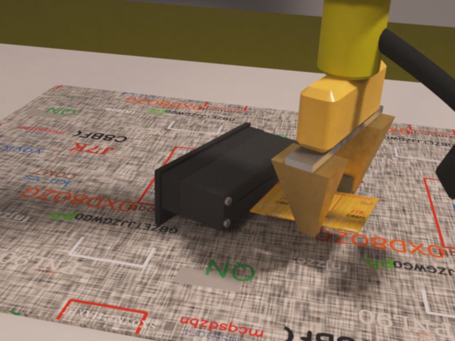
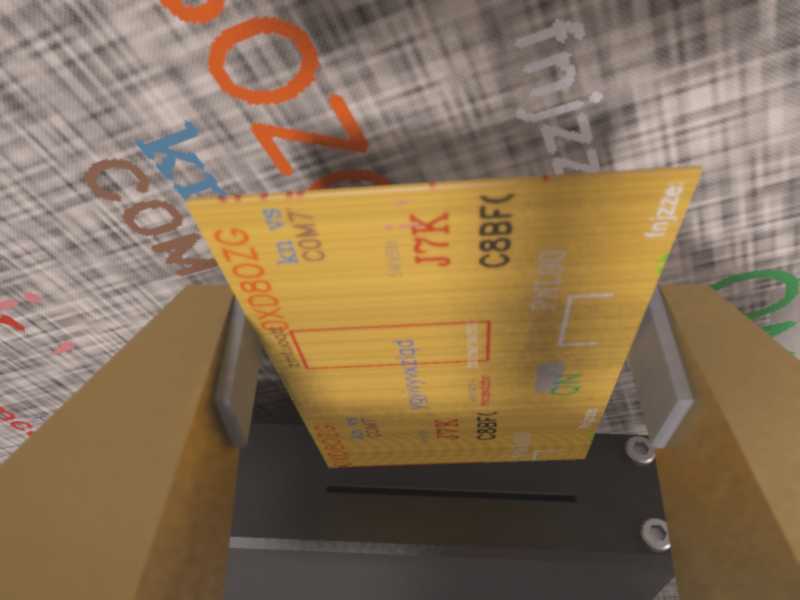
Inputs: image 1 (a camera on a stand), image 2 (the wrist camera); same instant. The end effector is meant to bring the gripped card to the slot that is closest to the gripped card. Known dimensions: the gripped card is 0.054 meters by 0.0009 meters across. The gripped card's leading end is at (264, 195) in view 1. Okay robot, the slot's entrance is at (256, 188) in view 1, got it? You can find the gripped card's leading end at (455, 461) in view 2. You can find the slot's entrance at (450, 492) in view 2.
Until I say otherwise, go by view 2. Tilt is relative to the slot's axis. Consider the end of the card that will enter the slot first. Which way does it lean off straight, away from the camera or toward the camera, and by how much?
Away from the camera, 8°

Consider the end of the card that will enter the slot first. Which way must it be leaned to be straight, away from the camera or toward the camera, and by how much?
Toward the camera, 8°

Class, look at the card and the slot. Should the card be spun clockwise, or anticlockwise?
clockwise

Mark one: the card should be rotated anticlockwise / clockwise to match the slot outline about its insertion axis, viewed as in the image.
clockwise

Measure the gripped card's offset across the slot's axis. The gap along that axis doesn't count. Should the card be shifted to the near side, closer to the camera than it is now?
Yes

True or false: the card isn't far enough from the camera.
False

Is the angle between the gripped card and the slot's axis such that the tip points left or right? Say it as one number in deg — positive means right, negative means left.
+4

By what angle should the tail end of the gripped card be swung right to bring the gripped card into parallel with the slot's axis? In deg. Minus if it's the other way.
+4
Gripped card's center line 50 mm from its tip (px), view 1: (323, 206)
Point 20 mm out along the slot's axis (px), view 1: (277, 196)
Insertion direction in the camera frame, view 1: [-0.83, -0.29, 0.48]
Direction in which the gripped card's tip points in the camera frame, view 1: [-0.87, -0.15, 0.47]
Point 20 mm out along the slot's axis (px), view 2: (455, 450)
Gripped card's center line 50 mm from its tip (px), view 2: (447, 348)
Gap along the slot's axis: 8.5 mm
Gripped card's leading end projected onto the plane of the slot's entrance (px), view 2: (452, 479)
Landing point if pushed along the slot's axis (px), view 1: (255, 192)
